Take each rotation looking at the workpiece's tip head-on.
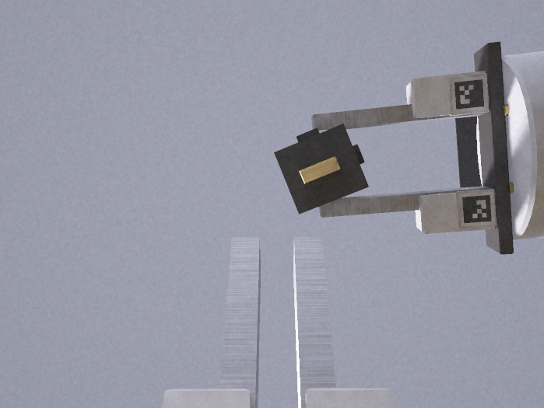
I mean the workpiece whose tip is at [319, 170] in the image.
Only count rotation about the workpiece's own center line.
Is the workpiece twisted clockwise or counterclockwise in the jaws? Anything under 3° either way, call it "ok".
Counterclockwise
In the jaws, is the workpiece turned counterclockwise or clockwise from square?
Counterclockwise
